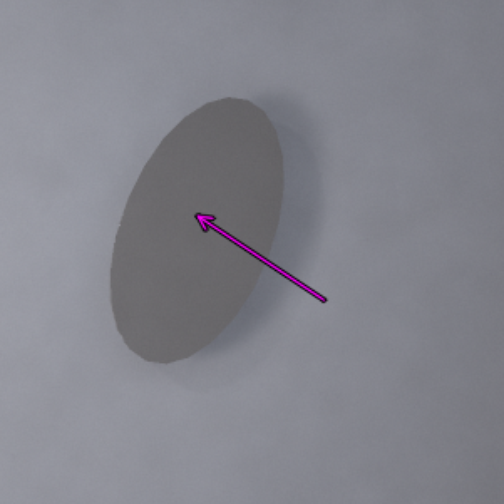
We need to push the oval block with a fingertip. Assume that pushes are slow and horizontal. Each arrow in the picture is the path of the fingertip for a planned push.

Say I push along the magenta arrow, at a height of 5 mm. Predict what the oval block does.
It slides, and turns counterclockwise by about 15° (seen from above).
